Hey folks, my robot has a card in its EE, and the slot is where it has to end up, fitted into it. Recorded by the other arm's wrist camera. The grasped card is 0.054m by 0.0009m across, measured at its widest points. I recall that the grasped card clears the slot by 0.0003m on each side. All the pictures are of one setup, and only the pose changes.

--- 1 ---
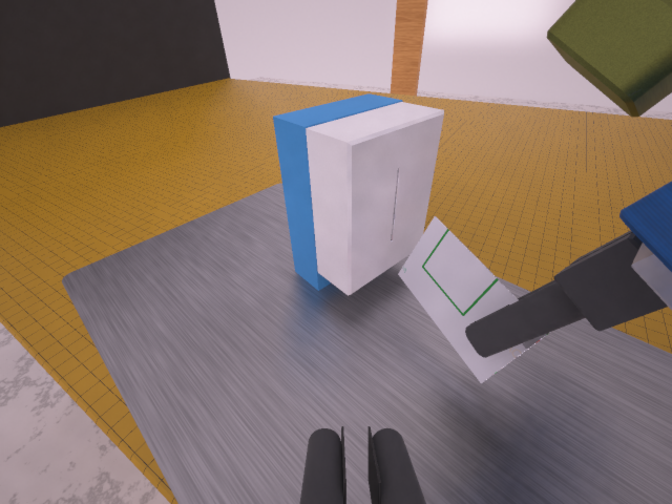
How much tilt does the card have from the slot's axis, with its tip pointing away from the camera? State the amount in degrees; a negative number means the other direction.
4
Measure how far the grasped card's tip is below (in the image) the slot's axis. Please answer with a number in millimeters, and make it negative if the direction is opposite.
17.6
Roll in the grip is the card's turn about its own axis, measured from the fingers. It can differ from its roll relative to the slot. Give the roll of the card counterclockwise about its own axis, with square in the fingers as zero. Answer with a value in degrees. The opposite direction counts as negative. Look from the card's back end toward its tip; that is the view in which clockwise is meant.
8
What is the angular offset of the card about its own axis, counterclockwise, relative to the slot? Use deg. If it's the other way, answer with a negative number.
-13
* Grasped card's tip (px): [415, 247]
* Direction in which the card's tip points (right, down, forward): [-0.44, -0.69, 0.57]

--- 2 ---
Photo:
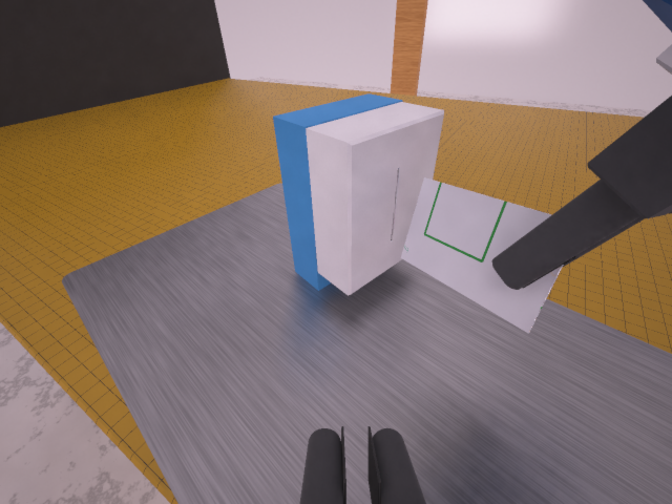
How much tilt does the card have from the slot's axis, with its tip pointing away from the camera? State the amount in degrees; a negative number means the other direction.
11
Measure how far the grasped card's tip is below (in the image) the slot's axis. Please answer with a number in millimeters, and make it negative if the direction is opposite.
2.3
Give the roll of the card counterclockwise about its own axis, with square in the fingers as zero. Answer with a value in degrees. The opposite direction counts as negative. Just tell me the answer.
-5
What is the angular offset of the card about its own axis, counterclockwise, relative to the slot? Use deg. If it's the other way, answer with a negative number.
-20
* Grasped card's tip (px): [412, 219]
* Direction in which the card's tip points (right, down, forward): [-0.54, -0.40, 0.74]

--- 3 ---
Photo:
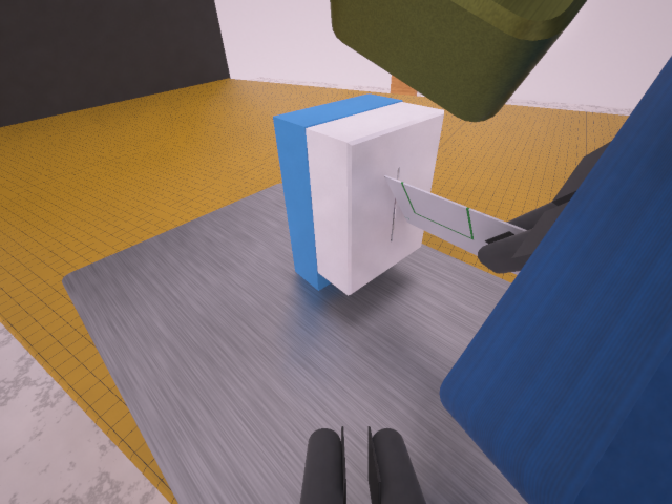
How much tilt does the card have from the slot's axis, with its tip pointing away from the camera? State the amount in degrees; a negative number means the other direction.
-1
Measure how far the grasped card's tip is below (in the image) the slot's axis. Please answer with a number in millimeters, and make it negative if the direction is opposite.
-4.4
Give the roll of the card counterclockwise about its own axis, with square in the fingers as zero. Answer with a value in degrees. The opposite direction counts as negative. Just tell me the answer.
0
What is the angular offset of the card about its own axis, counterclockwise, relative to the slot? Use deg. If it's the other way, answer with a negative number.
33
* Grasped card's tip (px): [397, 201]
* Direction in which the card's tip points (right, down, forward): [-0.67, -0.44, 0.59]

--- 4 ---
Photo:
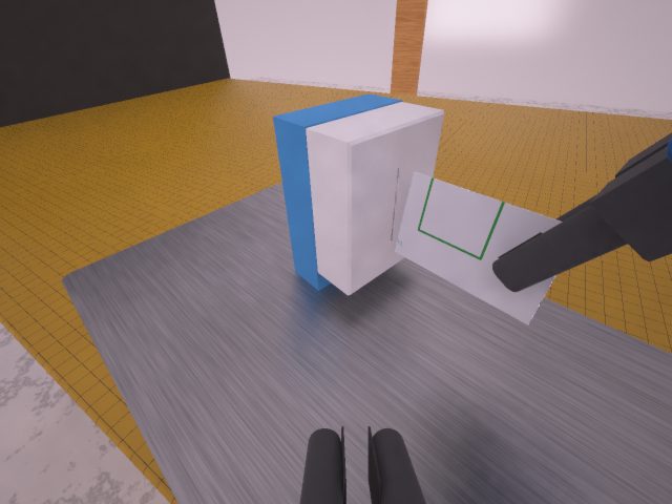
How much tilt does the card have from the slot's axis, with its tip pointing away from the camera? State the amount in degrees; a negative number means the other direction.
0
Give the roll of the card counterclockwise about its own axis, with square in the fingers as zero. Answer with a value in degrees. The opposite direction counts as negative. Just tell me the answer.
-11
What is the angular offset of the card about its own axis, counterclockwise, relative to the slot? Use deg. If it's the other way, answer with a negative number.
-11
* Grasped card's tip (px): [403, 214]
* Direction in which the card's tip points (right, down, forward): [-0.67, -0.43, 0.60]

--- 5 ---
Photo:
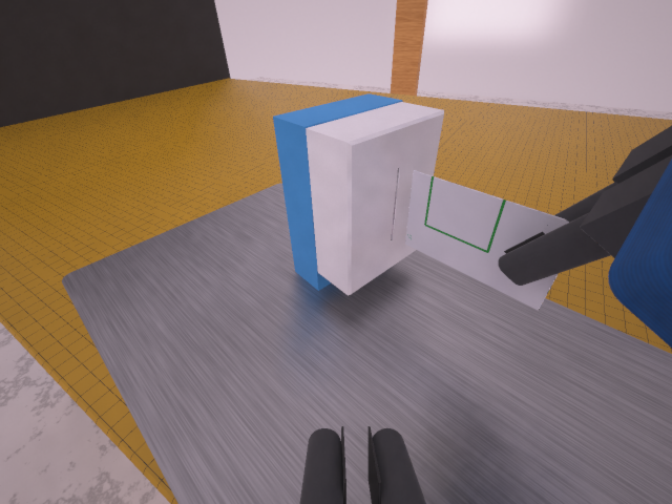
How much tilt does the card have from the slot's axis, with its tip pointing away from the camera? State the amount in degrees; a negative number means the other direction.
-2
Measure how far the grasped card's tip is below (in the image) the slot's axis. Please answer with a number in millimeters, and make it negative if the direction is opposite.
-2.2
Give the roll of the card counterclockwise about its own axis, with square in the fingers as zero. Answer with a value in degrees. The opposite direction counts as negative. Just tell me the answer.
-12
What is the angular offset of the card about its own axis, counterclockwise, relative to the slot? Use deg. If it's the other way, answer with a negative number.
2
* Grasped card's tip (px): [409, 210]
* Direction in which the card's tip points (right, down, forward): [-0.69, -0.43, 0.58]

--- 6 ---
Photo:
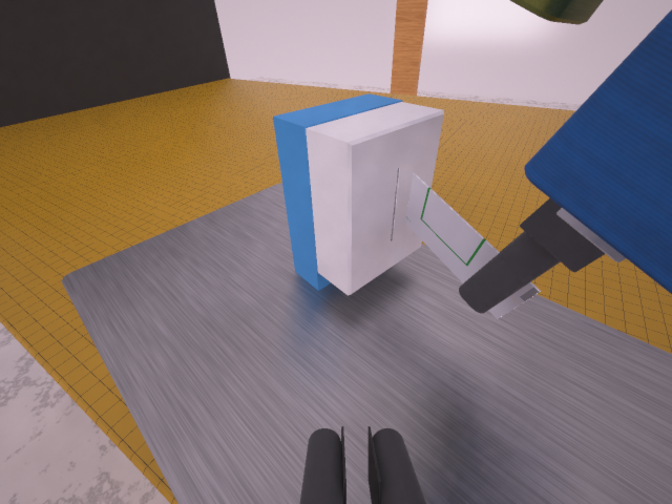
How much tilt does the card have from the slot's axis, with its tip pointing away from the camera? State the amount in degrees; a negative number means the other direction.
-7
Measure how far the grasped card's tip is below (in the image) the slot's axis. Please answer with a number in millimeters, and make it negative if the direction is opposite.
-7.6
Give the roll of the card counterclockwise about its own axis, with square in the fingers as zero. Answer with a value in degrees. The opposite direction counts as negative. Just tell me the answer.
26
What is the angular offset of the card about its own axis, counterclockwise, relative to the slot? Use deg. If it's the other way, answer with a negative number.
21
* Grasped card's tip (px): [409, 200]
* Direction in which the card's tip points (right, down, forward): [-0.56, -0.72, 0.41]

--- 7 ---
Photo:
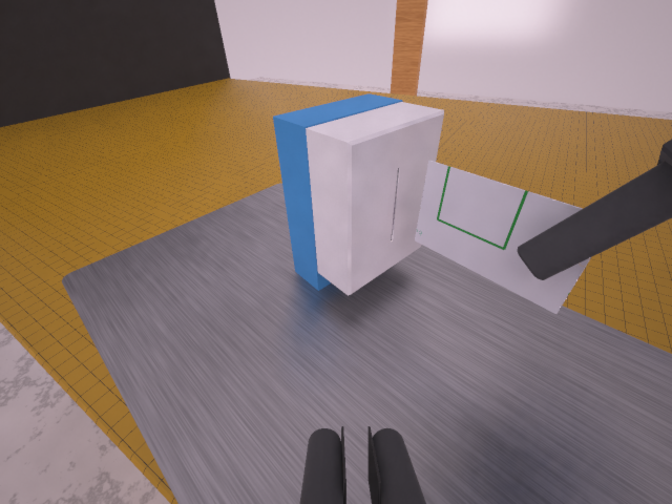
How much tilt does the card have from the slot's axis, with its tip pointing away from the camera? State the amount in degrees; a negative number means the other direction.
0
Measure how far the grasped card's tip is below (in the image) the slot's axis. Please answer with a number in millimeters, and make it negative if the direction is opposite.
-8.8
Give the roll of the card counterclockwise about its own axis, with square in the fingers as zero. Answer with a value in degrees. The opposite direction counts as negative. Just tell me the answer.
21
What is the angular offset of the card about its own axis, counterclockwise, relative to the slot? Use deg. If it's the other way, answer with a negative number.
-2
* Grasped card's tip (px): [421, 203]
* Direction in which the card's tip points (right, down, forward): [-0.66, -0.45, 0.60]

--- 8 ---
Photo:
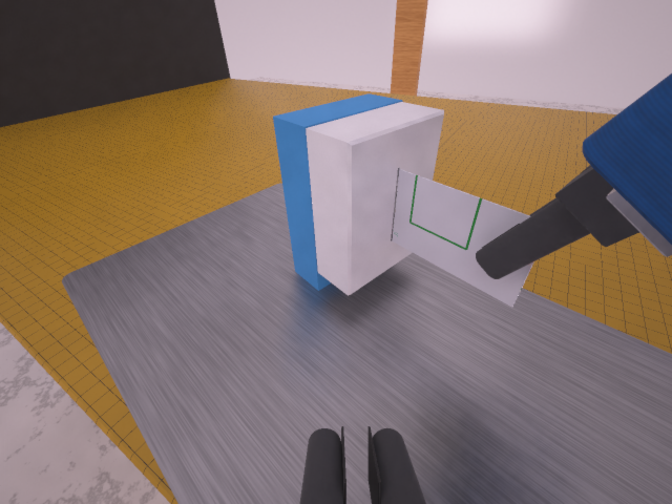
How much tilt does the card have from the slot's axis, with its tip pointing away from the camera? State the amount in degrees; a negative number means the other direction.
0
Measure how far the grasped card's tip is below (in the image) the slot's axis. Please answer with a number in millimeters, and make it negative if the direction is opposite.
0.0
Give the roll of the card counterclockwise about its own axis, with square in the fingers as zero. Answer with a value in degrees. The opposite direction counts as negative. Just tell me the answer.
0
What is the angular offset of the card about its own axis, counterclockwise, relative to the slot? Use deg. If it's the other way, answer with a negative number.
0
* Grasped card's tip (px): [395, 207]
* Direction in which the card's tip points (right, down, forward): [-0.66, -0.44, 0.60]
